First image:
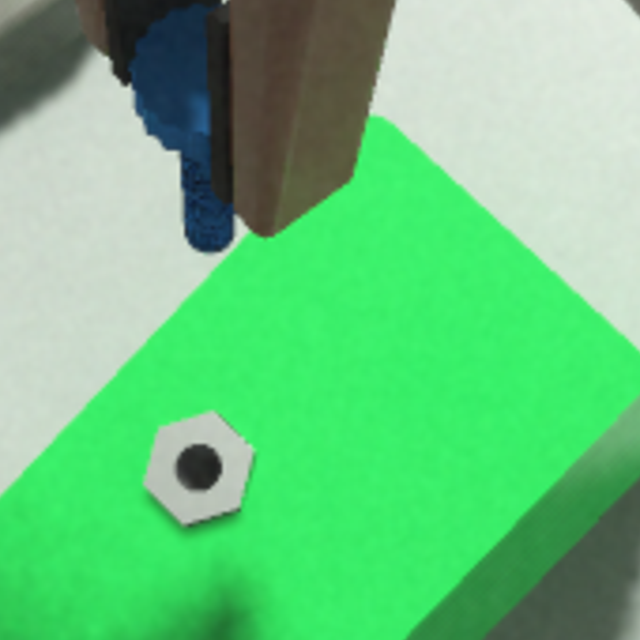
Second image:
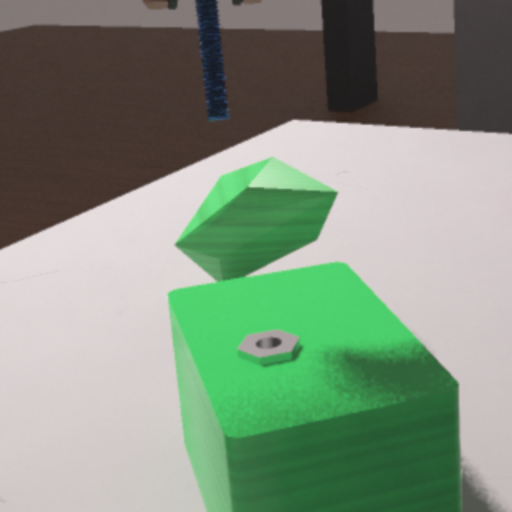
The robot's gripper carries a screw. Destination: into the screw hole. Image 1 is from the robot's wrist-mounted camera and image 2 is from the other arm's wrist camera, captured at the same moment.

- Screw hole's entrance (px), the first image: (198, 467)
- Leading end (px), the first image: (209, 231)
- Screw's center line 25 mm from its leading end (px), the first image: (204, 79)
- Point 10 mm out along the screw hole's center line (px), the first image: (168, 451)
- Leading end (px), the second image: (218, 119)
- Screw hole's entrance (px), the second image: (268, 342)
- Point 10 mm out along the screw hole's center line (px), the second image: (263, 286)
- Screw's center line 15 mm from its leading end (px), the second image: (209, 30)
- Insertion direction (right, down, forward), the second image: [0.05, 0.96, 0.28]
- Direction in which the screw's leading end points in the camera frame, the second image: [0.10, 0.99, 0.00]
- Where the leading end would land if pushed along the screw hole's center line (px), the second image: (236, 308)
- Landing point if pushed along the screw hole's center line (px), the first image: (307, 321)
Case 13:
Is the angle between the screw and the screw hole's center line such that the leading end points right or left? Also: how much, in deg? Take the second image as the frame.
Right, 1°
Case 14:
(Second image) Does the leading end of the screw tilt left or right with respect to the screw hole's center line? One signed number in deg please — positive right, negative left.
1
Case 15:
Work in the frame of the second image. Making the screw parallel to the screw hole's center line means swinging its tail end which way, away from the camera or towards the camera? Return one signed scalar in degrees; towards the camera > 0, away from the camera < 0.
17
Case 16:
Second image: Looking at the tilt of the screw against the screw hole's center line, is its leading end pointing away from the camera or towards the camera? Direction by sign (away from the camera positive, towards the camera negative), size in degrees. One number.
-17
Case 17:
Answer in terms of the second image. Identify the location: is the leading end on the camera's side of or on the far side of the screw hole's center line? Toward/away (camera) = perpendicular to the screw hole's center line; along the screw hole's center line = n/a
Far side
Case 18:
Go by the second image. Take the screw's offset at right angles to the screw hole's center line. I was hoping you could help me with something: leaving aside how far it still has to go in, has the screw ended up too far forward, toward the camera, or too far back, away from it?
back
